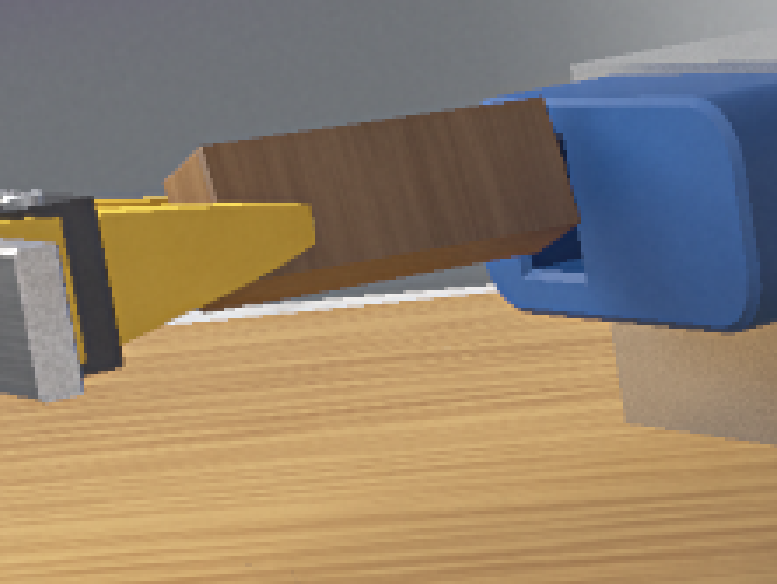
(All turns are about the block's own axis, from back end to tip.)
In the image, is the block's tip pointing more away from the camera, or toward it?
away
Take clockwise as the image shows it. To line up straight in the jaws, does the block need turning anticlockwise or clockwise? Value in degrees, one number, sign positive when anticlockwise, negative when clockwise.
-20
